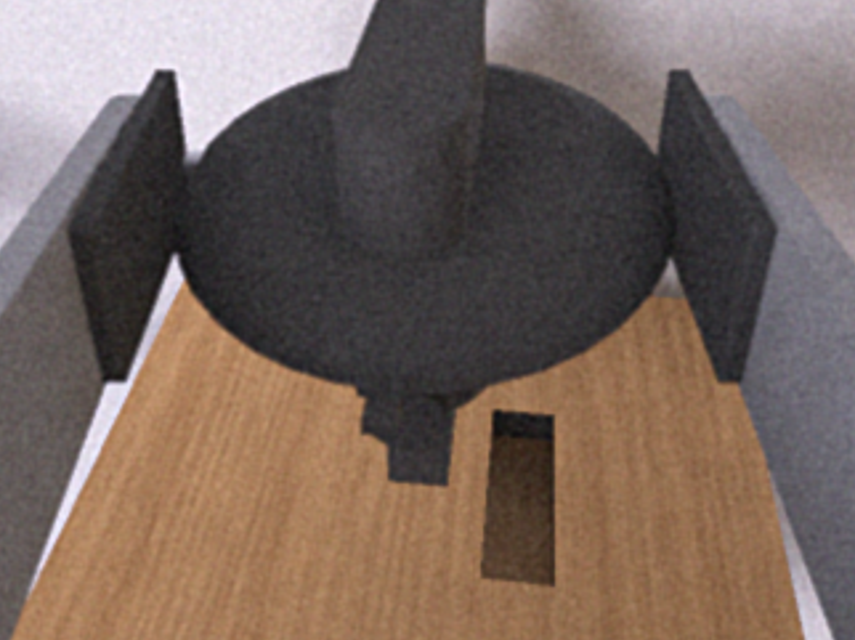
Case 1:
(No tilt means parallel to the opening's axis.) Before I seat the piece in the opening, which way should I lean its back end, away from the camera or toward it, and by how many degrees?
Toward the camera, by 3 degrees.
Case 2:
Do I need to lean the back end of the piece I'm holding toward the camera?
Yes.
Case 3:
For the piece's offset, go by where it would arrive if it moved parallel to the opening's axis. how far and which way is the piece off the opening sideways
12.7 mm left
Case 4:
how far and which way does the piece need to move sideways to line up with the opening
12.7 mm right
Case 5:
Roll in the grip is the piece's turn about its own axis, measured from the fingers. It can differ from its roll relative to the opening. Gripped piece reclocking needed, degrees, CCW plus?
+7°
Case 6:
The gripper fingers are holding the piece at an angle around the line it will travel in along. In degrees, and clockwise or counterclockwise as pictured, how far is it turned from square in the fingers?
7 degrees, clockwise
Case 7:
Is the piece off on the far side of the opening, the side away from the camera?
Yes
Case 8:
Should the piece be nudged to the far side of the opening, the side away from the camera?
No
